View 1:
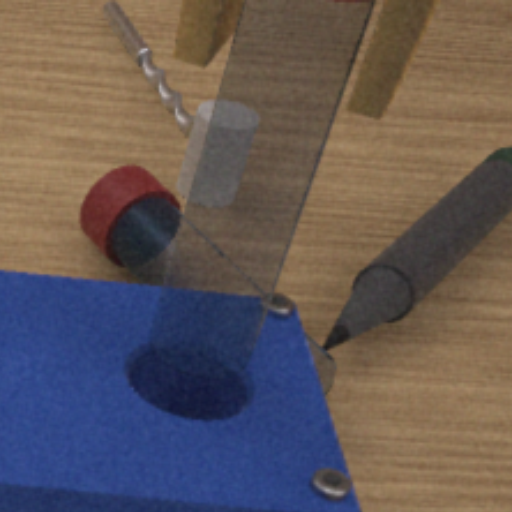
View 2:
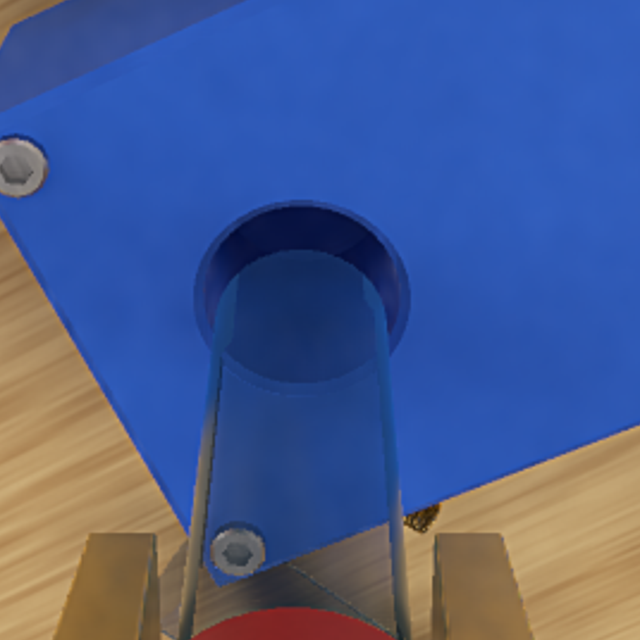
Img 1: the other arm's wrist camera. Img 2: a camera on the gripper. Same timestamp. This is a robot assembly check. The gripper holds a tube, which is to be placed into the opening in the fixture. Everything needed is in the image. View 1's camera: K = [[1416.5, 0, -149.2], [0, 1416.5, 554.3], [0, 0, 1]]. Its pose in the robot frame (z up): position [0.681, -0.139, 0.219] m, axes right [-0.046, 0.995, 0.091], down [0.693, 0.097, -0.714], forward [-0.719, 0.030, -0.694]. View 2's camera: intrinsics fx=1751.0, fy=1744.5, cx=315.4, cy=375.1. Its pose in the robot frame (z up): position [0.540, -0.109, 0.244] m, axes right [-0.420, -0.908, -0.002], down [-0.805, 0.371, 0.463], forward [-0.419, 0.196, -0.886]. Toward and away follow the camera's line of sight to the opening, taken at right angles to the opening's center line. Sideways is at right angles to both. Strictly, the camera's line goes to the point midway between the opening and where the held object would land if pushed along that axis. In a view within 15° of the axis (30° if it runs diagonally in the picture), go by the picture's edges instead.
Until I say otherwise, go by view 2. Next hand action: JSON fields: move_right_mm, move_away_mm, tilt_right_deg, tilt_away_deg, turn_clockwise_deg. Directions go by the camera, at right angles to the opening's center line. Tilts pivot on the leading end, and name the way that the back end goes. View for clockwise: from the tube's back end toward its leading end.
{"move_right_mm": 0.1, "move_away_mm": 0.4, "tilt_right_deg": 0, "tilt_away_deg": 0, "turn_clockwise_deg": 0}
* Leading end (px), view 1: (198, 350)
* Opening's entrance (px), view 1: (189, 378)
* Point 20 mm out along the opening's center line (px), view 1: (218, 288)
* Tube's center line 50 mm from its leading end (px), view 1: (279, 93)
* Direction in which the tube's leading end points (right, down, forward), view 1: [-0.09, 0.71, 0.69]
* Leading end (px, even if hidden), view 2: (300, 324)
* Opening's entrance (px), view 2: (301, 301)
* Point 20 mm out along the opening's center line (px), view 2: (299, 383)
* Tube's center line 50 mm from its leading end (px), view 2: (296, 583)
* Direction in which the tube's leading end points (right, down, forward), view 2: [0.00, -0.46, 0.89]
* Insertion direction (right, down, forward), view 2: [0.00, -0.46, 0.89]
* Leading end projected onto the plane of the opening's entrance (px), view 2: (301, 297)
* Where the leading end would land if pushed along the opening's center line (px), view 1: (188, 380)
